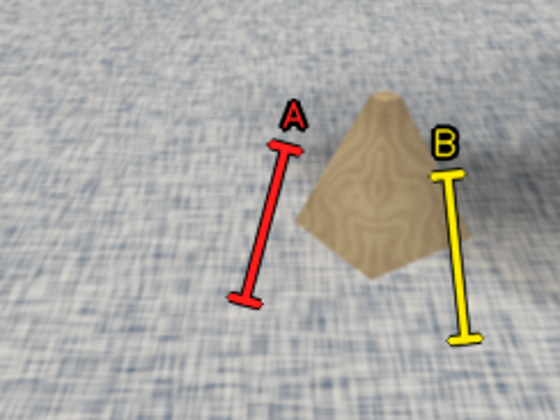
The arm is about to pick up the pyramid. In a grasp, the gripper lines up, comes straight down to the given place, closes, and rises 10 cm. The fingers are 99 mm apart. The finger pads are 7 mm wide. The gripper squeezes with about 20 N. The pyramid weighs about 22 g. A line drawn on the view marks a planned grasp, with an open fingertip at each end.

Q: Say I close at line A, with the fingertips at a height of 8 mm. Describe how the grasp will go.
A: The fingers miss it, and close on air.
